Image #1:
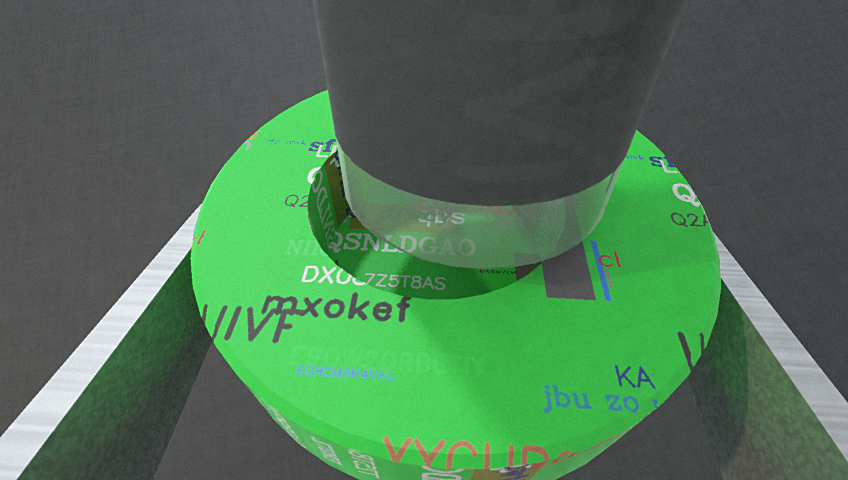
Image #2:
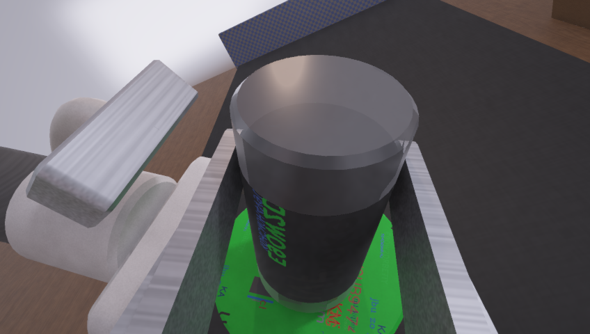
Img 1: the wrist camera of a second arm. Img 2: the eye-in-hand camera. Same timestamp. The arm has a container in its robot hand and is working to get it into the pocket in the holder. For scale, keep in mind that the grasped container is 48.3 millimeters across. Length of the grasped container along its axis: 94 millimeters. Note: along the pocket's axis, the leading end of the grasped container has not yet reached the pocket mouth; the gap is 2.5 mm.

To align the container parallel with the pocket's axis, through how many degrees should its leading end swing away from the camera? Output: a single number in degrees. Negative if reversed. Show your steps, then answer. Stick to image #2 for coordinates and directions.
Leading end at [307, 261]
50 mm back along its center line: [313, 199]
If it were straight, that would be at [301, 198]
The difference has a component of 1.9 px toward the camera
At about 2.18 px/mm, that's 1.9 / 2.18 = 0.9 mm
Its back end leans asin(0.9 / 50) = 1° that way, so its leading end points away from the camera
Answer: -1

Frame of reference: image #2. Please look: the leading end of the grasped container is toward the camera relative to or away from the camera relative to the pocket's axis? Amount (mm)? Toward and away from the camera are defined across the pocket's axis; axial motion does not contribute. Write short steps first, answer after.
Image #2: leading end at [307, 261], pocket at [309, 251]
Image #1: leading end at [471, 181], pocket at [436, 191]
Let g be the gap along the axis, d the offset away from image #2's camera, and s the offset to the right in image #2
s ≈ -1.5 mm
In image #2 it looks -4.7 mm out along the axis: 0.47 g + 0.88 d + 0.01 s = -4.7
In image #1 it looks 2.1 mm out along the axis: 0.73 g - 0.2 d + 0.66 s = 2.1
Solving: g = 2.4 mm, d = -6.6 mm
Answer: toward, 6.6 mm

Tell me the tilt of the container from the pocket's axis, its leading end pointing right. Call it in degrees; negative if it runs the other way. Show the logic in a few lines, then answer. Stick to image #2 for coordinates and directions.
Leading end at [307, 261]
50 mm back along its center line: [313, 199]
If it were straight, that would be at [301, 198]
The difference has a component of 12.2 px right
At about 2.74 px/mm, that's 12.2 / 2.74 = 4.5 mm
Its back end leans asin(4.5 / 50) = 5° that way, so its leading end points left
Answer: -5
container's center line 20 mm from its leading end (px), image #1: [481, 79]
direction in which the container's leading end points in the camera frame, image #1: [0.00, 0.71, 0.70]
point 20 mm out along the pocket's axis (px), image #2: [307, 229]
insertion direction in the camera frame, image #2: [0.08, 0.69, 0.72]
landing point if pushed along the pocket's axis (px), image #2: [307, 263]
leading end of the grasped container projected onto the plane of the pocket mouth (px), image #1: [470, 190]

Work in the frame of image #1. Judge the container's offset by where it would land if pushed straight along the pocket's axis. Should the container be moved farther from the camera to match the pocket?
No
